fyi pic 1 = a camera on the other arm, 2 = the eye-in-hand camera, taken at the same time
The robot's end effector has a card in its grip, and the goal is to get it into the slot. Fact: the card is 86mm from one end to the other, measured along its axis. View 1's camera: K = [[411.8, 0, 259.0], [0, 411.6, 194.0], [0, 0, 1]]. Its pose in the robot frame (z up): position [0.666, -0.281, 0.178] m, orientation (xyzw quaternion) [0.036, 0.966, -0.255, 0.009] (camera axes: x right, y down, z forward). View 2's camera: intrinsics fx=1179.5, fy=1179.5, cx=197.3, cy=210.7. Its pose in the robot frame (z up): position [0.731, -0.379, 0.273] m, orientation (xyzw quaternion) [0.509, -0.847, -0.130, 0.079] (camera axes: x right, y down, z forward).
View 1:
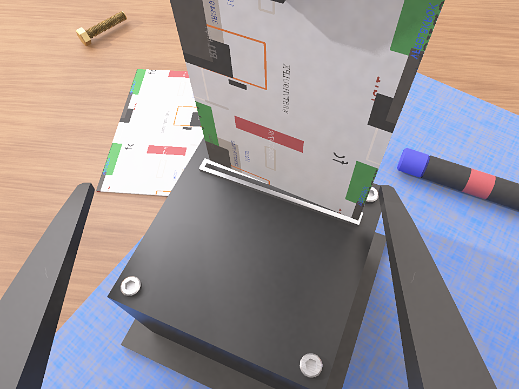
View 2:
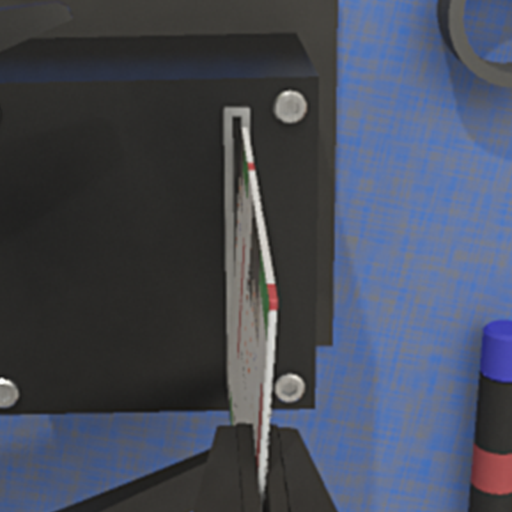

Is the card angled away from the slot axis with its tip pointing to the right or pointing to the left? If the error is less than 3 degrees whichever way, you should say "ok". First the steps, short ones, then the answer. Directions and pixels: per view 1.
Tip at (280, 188)
50 mm back along its center line: (282, 76)
If it were straight, that would be at (282, 76)
The difference has a component of 0.0 px to the left
At about 4.43 px/mm, that's 0.0 / 4.43 = 0.0 mm
Its rear end leans asin(0.0 / 50) = 0° that way
Final answer: ok

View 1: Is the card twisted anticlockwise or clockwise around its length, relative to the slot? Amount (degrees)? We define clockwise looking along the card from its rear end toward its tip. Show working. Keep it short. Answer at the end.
Across its tip, its midline runs from (214, 161) to (354, 218)
Matched to the slot, that would run from (211, 164) to (355, 214)
So it's rolled about 3° clockwise
Final answer: Clockwise, 3 degrees

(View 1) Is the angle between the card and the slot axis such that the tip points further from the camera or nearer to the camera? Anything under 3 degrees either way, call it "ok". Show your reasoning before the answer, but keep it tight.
If it were straight, the card would be seen about 30° from end-on
It's seen about 30° from end-on
Its rear end leans 30 - 30 = 0°
Final answer: ok

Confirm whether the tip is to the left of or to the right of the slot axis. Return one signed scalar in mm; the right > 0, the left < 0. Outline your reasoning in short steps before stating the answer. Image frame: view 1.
Tip at (280, 188), slot at (277, 189)
Gap along the axis ≈ 2.3 mm
Pushed straight in, it lands at (280, 191)
Its miss has a component of 3.1 px to the right
Scale that way ≈ 2.97 px/mm
Offset = 3.1 / 2.97 = 1.0 mm
Final answer: +1.0
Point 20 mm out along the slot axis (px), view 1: (277, 155)
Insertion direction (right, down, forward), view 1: [0.04, 0.49, 0.87]
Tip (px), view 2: (237, 264)
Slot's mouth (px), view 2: (238, 254)
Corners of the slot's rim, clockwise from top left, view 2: (232, 119), (241, 118), (244, 380), (235, 380)
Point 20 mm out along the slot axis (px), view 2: (242, 291)
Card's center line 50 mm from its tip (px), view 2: (248, 377)
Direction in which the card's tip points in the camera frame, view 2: [0.00, -0.30, 0.95]
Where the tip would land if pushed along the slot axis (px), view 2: (236, 260)
